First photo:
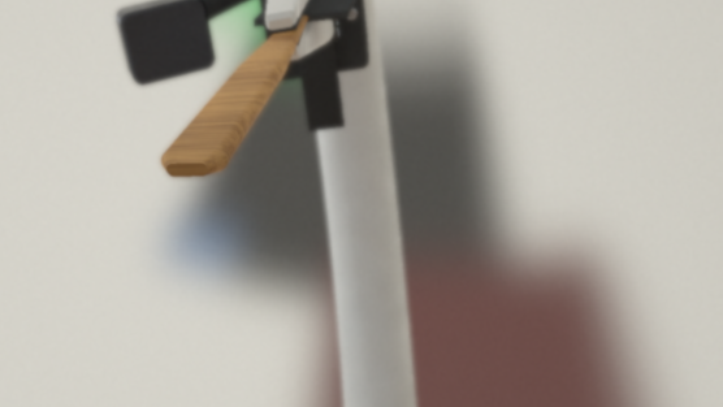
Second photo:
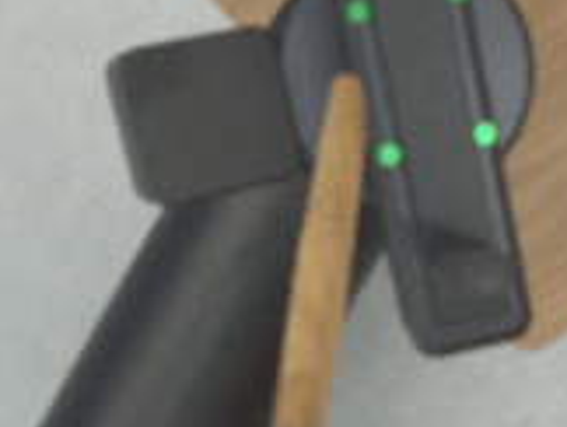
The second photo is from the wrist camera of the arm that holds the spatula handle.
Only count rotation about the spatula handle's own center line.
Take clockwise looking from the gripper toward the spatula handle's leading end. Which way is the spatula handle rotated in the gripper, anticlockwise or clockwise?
Anticlockwise
